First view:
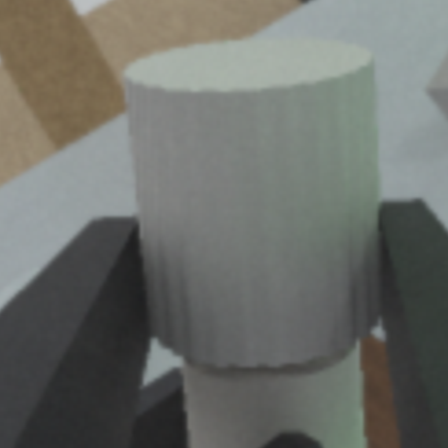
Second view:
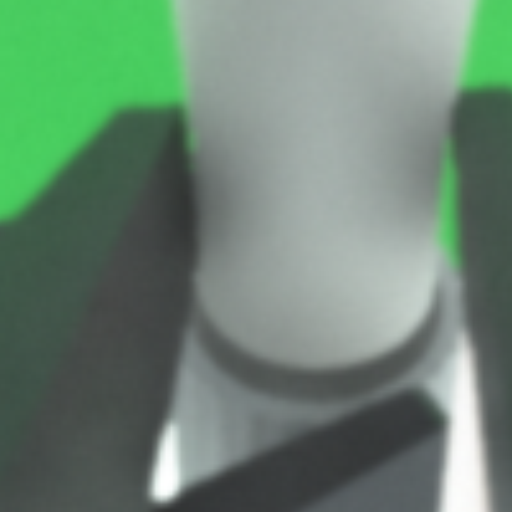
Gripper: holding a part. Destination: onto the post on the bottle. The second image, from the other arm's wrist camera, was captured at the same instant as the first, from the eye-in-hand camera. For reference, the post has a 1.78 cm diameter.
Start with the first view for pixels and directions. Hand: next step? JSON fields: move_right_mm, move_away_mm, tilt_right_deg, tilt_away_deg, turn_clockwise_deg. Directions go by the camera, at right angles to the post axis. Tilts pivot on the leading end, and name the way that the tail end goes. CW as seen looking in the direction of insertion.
{"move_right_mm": 0.0, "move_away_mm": 0.0, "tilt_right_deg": 0, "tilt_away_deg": 0, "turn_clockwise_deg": 0}

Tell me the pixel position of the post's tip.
(269, 337)

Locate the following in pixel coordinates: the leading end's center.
(268, 314)

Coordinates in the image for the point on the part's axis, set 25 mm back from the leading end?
(249, 67)

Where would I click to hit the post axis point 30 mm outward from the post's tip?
(247, 40)

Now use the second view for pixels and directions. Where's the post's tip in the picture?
(316, 278)

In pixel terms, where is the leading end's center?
(316, 300)

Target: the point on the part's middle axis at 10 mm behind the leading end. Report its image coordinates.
(313, 384)

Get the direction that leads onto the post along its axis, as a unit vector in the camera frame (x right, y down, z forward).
[0.05, -0.79, -0.61]

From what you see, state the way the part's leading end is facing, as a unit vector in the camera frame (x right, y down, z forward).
[0.05, -0.79, -0.61]

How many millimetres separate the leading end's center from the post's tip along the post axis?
2.5 mm

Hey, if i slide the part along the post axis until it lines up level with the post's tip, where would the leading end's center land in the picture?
(316, 278)

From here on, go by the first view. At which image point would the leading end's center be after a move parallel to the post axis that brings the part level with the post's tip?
(269, 337)
